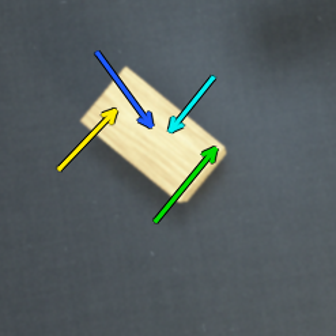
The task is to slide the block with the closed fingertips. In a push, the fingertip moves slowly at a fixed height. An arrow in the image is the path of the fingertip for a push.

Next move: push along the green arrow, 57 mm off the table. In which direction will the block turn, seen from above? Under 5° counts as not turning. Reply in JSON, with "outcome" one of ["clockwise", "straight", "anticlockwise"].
{"outcome": "anticlockwise"}
